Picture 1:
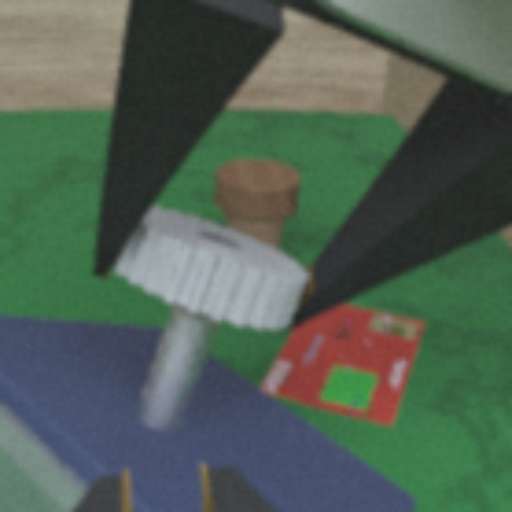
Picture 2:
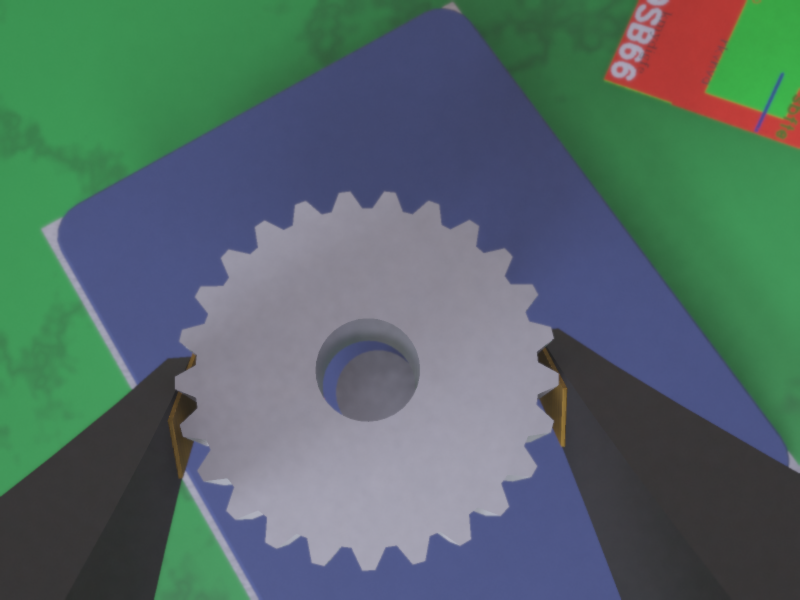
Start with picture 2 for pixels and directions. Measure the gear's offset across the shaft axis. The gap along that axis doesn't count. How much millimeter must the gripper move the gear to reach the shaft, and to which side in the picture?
1.4 mm to the right
